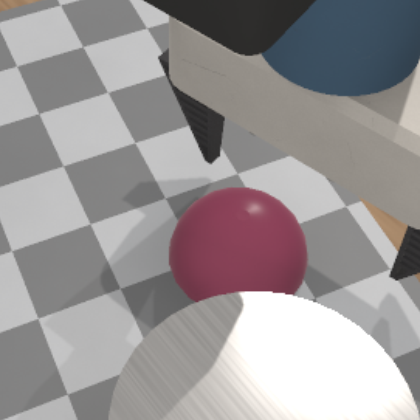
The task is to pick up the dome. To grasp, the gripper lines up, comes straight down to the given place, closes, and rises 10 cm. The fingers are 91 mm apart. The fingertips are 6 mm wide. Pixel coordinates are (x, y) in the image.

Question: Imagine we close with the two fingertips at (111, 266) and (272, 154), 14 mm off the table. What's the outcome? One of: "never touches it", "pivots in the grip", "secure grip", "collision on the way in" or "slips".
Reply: slips
